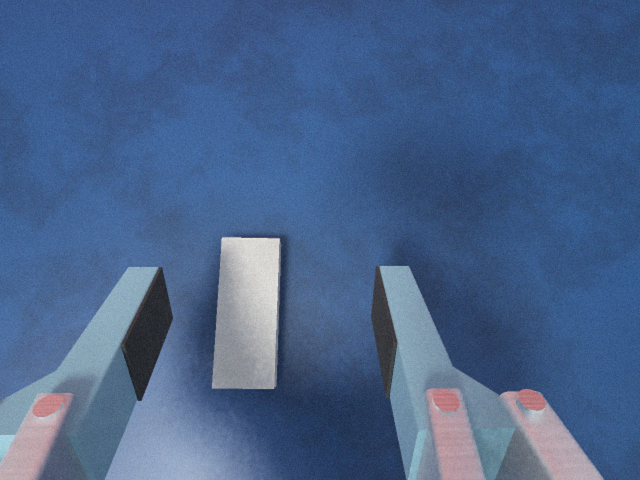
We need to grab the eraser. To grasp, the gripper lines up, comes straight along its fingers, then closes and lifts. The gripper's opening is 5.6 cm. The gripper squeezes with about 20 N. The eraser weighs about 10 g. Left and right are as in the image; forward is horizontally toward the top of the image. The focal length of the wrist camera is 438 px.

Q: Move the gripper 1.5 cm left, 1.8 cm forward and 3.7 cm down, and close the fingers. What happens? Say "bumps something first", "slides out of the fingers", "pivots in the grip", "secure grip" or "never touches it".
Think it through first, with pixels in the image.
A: Open fingertips: [163, 254] and [317, 254]
Their height above the table: 1.0 cm
Way in: clear.
The fingers overlap it by 1.1 cm from their tips.
Width at the pads: 2.0 cm
Once gripped, the pads press on it head-on.
Weight: about 10 g
Center of mass: [249, 311]
The pads can hold that.
Answer: secure grip

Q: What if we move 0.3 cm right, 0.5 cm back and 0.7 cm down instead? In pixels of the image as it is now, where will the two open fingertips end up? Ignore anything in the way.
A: [186, 314] and [381, 312]

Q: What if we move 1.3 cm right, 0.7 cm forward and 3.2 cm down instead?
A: [237, 282] and [397, 281]

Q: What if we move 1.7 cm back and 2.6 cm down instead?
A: [188, 355] and [363, 353]
